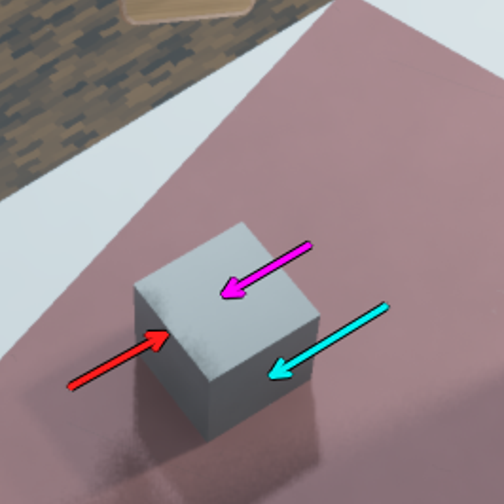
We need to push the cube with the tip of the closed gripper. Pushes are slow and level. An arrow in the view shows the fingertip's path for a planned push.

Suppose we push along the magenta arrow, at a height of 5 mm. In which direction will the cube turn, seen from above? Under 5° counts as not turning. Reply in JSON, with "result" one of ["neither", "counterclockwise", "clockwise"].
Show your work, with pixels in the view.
The push goes from (308, 245) to (224, 294).
In the view, it goes mostly left.
The center of mass is at (224, 332). Projected to the push's height, it's at (223, 359).
The push's line passes above the center of mass.
Pushing left, above the center of mass, turns it counterclockwise.
Answer: {"result": "counterclockwise"}
